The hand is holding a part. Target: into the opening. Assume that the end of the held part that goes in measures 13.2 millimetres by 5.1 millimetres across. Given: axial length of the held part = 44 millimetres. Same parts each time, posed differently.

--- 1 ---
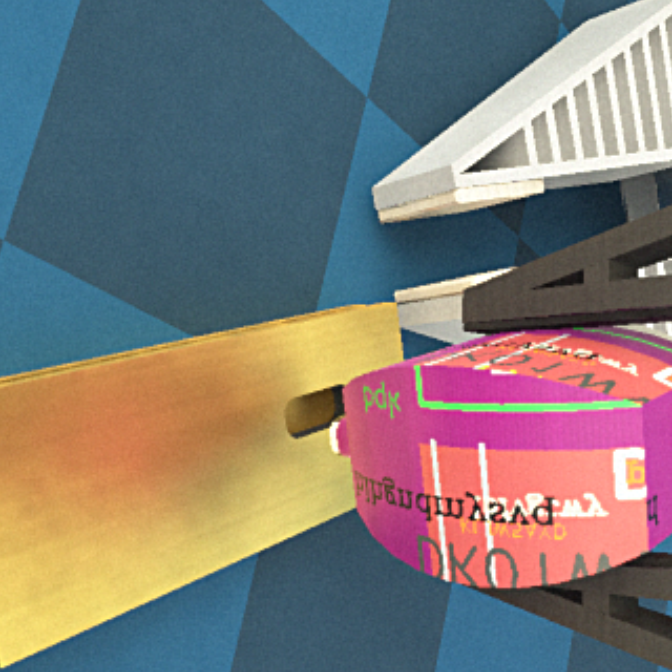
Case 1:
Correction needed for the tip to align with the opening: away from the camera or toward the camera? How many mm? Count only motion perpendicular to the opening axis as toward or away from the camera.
away, 1.4 mm
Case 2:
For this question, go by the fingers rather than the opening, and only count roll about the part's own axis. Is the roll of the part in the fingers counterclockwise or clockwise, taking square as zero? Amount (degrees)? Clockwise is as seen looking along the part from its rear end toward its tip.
counterclockwise, 15°
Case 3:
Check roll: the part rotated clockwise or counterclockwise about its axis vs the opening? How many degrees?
counterclockwise, 1°
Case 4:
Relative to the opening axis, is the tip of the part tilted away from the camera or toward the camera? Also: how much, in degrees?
away, 1°

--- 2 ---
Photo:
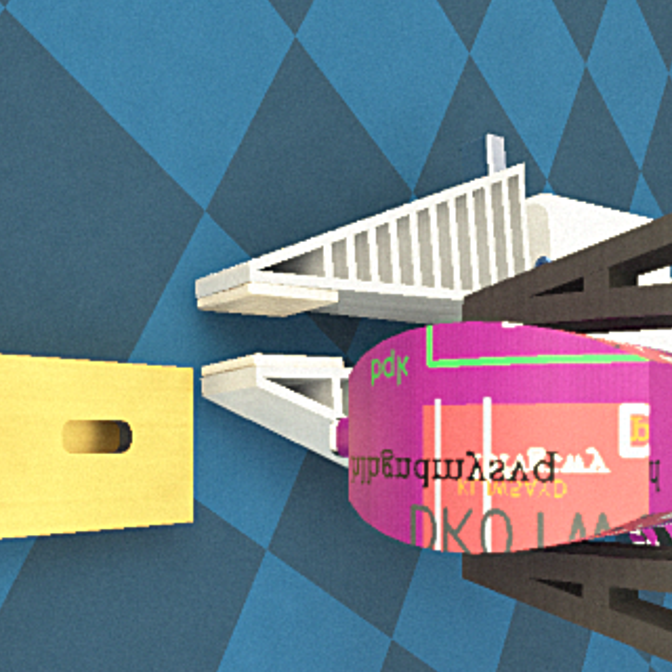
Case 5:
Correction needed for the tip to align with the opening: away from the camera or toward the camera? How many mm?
0.0 mm
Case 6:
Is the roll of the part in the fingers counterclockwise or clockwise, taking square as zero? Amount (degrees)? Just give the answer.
0°
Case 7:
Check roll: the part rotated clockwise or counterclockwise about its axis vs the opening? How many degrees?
0°
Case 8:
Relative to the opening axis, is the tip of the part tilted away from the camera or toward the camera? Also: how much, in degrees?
0°
